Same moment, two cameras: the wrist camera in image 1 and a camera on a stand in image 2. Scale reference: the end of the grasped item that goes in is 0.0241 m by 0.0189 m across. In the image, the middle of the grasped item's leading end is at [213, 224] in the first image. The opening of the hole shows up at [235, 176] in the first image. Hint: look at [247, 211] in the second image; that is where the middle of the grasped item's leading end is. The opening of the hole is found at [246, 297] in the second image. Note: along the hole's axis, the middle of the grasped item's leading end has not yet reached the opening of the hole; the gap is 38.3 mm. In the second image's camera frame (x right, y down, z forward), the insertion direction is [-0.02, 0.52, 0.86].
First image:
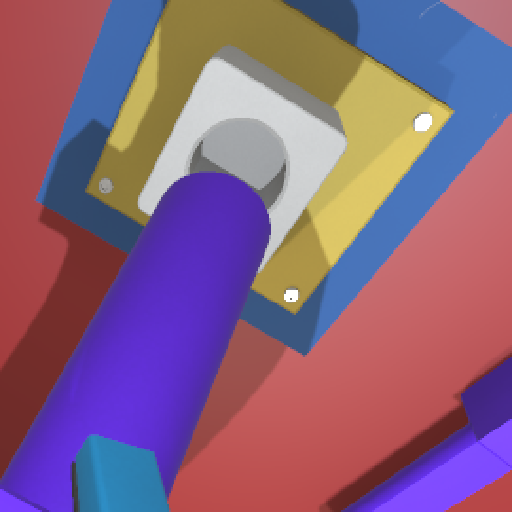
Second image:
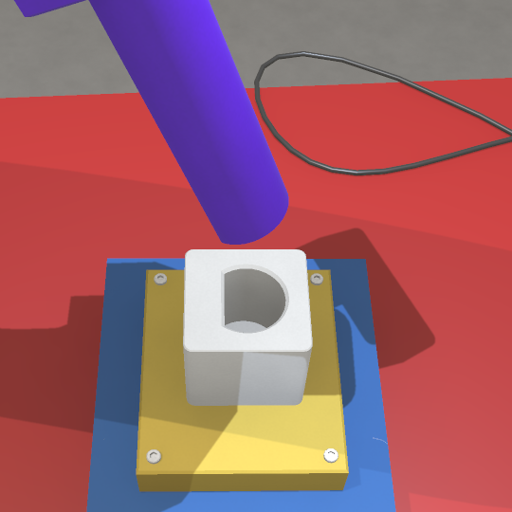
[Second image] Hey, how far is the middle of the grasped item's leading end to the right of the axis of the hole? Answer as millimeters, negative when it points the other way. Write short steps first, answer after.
Tip at [247, 211], hole at [246, 297]
Gap along the axis ≈ 38.3 mm
Pushed straight in, it lands at [243, 294]
Its miss has a component of 3.7 px to the left
Scale that way ≈ 3.22 px/mm
Offset = 3.7 / 3.22 = 1.1 mm
Answer: -1.1
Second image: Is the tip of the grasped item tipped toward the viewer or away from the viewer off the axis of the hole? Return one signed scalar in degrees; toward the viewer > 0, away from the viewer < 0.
-1
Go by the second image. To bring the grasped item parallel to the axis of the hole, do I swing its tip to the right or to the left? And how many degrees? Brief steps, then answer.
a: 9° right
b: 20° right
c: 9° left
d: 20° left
Tip at [247, 211]
50 mm back along its center line: [178, 68]
If it were straight, that would be at [254, 59]
The difference has a component of 76.2 px to the left
At about 4.52 px/mm, that's 76.2 / 4.52 = 16.9 mm
Its back end leans asin(16.9 / 50) = 20° that way, so its tip points to the right
Answer: d
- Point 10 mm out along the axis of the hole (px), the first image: [232, 186]
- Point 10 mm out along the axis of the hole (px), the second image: [247, 278]
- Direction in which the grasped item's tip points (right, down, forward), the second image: [0.32, 0.49, 0.81]
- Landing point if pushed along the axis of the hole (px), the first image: [229, 177]
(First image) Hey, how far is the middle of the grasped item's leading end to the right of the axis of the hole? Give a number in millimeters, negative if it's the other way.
-1.6
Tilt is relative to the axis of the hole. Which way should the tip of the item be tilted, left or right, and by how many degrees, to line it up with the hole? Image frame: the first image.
Left, 8 degrees
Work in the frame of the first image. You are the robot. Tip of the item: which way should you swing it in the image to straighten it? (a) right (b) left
b
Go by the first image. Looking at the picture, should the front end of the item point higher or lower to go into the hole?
lower
